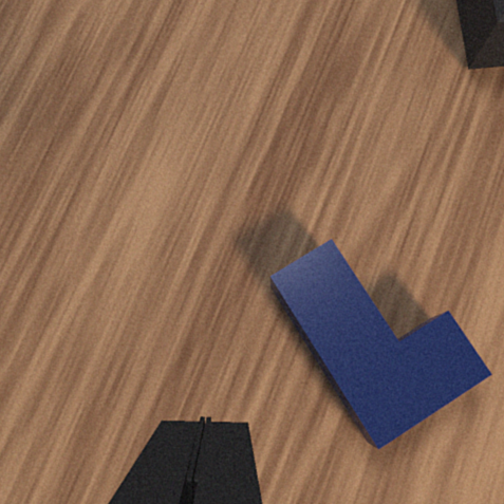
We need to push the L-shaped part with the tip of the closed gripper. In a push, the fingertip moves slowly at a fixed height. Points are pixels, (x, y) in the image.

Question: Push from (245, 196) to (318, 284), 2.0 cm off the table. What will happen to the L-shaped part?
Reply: It slides along with almost no turn.
